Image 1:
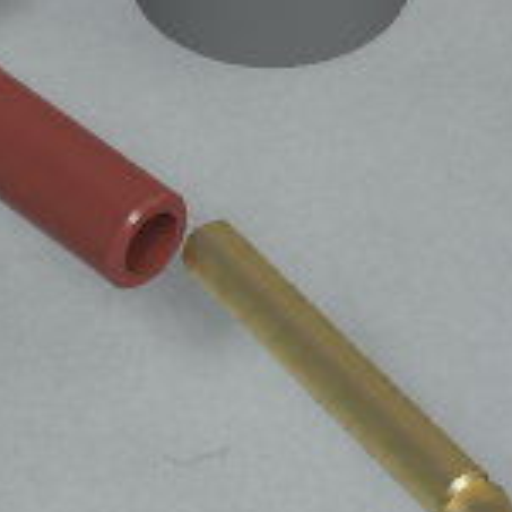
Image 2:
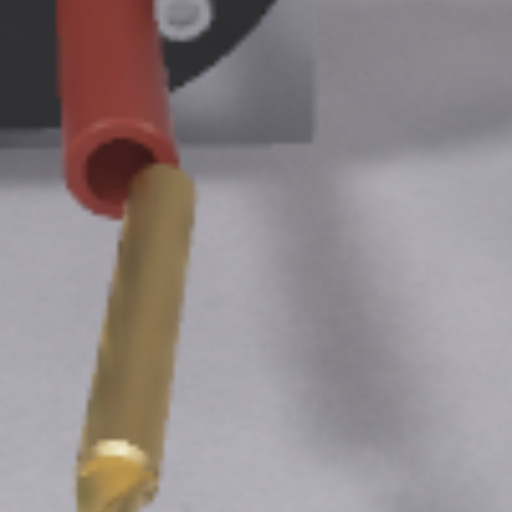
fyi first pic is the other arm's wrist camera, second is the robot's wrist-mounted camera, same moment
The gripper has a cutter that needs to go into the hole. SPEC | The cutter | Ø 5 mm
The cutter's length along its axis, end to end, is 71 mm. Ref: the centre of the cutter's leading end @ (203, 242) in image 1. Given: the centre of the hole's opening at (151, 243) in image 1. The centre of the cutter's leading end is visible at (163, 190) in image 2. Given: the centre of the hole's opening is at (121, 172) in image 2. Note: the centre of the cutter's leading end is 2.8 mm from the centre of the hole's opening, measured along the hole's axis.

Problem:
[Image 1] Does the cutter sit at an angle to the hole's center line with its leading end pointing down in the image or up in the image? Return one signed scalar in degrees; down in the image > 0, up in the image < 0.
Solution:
-7
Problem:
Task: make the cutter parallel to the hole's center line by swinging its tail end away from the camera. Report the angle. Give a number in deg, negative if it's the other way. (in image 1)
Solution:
5
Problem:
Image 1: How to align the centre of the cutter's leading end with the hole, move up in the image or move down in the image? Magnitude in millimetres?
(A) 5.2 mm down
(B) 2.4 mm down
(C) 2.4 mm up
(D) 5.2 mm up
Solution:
B
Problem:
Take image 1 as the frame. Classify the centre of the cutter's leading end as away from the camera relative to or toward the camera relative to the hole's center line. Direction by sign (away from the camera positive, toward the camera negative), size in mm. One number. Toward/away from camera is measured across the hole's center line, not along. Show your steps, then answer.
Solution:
Image 1: leading end at (203, 242), hole at (151, 243)
Image 2: leading end at (163, 190), hole at (121, 172)
Let g be the gap along the axis, d the offset away from image 1's camera, and s the offset downward in image 1
s ≈ -2.4 mm
In image 1 it looks 3.2 mm out along the axis: 0.86 g + 0.51 d = 3.2
In image 2 it looks 2.9 mm across the axis (right is positive): 0.5 d - 0.87 s = 2.9
Solving: g = 2.8 mm, d = 1.6 mm
=> 1.6
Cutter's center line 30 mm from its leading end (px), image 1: (448, 484)
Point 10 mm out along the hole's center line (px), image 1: (243, 311)
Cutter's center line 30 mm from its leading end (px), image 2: (119, 461)
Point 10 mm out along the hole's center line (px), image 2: (128, 247)
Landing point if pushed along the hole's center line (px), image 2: (160, 170)
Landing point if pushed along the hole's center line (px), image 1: (178, 224)
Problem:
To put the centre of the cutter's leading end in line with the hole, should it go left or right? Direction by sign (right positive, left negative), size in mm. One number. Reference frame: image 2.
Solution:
-2.9
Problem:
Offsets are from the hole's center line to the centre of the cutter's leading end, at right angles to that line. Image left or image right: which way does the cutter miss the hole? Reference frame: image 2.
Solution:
Image right
